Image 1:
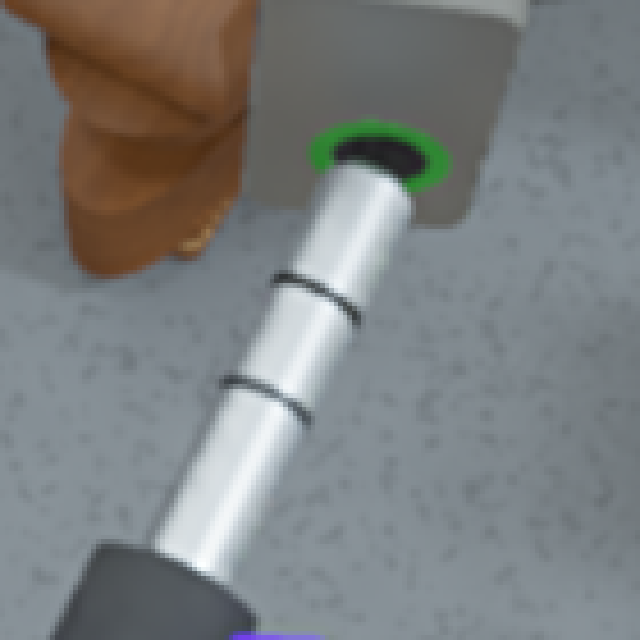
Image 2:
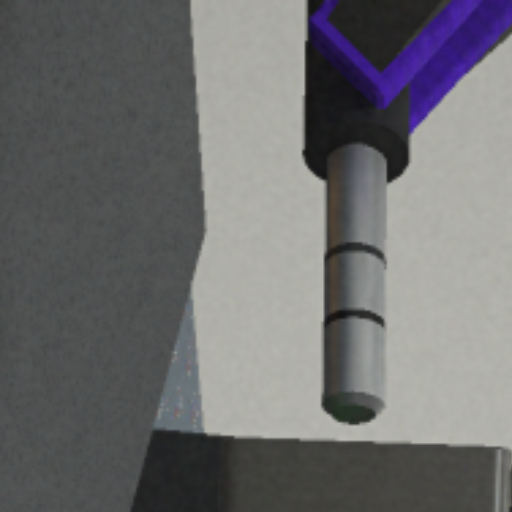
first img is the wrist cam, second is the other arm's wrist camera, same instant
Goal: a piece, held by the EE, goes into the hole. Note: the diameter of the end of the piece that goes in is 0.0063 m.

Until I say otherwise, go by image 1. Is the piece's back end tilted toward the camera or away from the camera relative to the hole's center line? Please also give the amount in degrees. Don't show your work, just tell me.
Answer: away, 1 degree

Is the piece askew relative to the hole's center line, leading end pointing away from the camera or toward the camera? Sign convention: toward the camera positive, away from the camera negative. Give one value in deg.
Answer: 1

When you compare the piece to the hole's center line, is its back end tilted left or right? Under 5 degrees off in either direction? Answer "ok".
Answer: left

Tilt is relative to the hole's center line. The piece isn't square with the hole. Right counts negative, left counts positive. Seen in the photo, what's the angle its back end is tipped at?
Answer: 18°

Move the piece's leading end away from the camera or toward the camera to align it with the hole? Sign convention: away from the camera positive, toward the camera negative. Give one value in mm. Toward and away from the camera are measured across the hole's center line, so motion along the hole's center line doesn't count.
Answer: 3.3

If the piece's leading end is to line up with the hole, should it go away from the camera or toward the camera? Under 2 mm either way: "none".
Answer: away
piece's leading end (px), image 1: [373, 182]
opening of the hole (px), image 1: [379, 159]
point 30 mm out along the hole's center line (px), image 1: [325, 584]
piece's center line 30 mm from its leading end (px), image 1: [176, 586]
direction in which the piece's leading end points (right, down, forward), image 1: [0.43, -0.89, 0.18]
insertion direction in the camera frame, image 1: [0.13, -0.97, 0.22]
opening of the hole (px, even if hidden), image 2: [319, 448]
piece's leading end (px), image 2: [353, 414]
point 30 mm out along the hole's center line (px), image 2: [328, 143]
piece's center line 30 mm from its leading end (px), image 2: [356, 156]
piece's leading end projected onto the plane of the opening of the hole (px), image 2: [352, 449]
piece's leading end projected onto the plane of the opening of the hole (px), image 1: [379, 134]
